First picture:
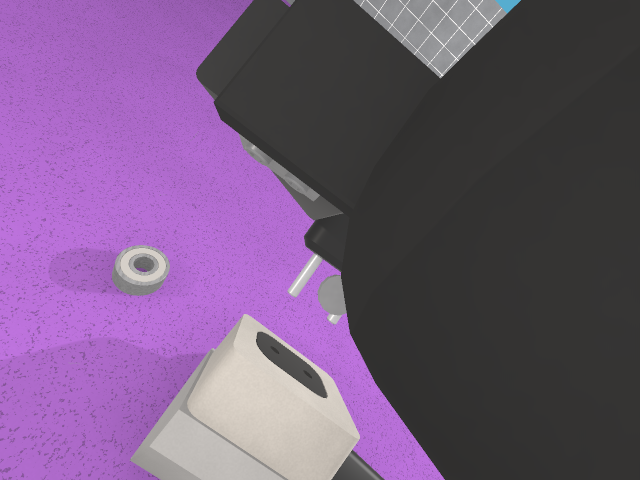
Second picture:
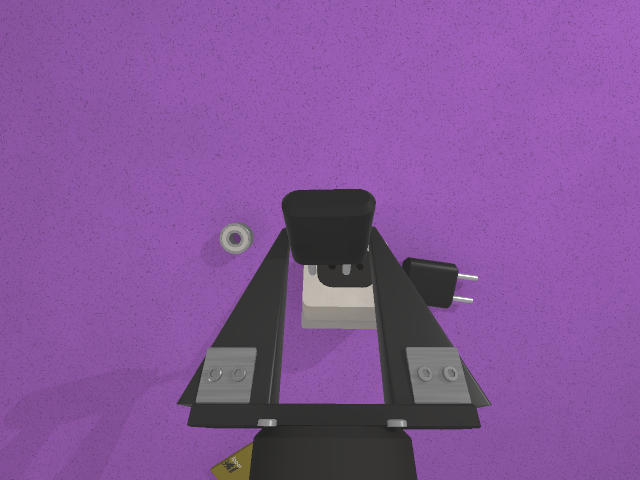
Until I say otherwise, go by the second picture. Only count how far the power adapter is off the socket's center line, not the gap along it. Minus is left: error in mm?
-10 mm
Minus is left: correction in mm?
10 mm
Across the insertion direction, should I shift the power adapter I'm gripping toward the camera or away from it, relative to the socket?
I should shift it away from the camera.
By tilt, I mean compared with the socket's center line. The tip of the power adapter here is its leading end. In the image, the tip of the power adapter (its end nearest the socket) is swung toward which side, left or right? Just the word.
right
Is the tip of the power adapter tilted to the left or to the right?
The tip is tilted to the right.
